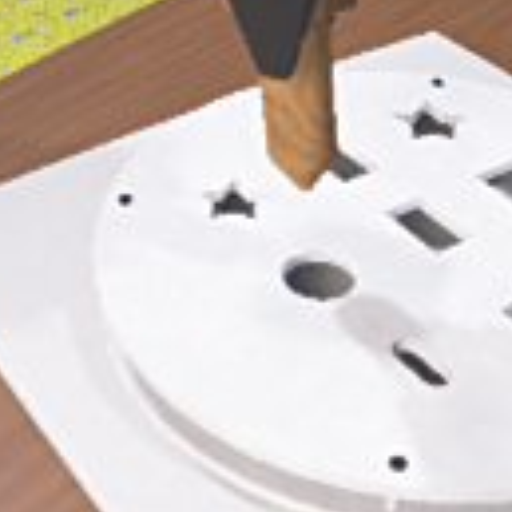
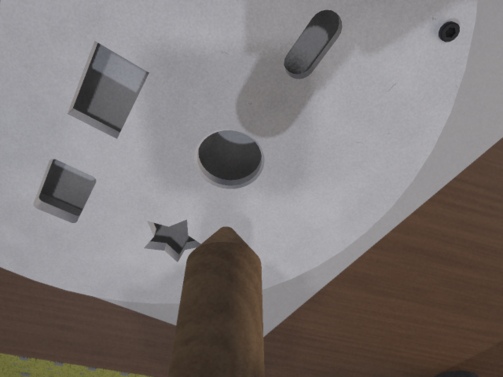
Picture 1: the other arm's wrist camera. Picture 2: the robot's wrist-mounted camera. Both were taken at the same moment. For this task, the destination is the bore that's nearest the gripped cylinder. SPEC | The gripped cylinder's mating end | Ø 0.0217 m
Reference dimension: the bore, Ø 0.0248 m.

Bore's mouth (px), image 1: (320, 273)
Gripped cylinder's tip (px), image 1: (305, 188)
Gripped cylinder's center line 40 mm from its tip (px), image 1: (295, 73)
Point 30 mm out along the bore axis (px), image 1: (324, 199)
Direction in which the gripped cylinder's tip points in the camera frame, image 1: [0.13, 0.71, 0.69]
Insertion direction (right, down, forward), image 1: [0.03, 0.69, 0.73]
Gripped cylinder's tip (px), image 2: (226, 231)
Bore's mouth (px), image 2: (229, 160)
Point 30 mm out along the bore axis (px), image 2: (224, 211)
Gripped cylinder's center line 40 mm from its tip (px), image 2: (217, 361)
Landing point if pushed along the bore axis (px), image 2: (231, 173)
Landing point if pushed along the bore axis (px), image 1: (302, 270)
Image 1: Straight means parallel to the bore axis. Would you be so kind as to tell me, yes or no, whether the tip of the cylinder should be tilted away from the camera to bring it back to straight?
Yes
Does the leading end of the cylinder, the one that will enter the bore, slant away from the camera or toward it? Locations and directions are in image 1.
toward
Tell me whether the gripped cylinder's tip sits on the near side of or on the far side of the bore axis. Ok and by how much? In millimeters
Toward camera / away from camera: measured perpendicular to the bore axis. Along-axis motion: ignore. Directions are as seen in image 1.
Far side, 1 mm
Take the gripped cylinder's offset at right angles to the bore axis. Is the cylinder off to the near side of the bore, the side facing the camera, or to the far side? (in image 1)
far
